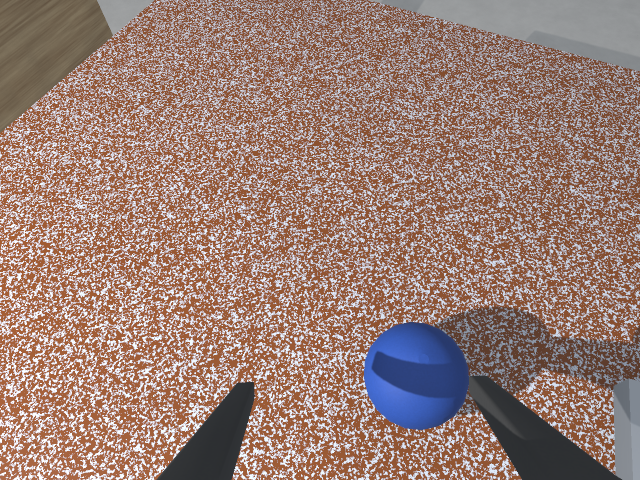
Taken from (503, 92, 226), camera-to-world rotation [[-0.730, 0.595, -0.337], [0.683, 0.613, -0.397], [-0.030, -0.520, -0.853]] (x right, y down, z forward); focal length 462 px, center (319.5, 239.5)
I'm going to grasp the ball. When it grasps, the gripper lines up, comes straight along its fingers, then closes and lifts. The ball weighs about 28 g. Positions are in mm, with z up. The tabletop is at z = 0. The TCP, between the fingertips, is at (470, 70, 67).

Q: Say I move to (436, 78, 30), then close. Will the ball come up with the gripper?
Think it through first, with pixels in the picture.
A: Open fingertips: (341, 368) and (512, 363)
Their height above the table: 30 mm
Way in: clear.
The fingers overlap it by 17 mm from their tips.
Width at the pads: 42 mm
Once gripped, the pads press on it about 15° from head-on.
Weight: about 28 g
Center of mass: (415, 374)
The pads can hold that.
Answer: Yes.

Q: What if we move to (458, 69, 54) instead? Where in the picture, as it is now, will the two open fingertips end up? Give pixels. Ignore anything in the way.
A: (284, 373) and (479, 368)

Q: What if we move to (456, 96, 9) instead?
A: (336, 443) and (503, 439)

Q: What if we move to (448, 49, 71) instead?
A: (262, 301) and (460, 295)

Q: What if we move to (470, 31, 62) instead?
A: (192, 317) and (381, 311)

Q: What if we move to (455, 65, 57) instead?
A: (281, 357) and (475, 351)

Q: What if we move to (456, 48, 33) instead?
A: (260, 348) and (428, 343)

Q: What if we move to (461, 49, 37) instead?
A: (251, 354) and (424, 349)
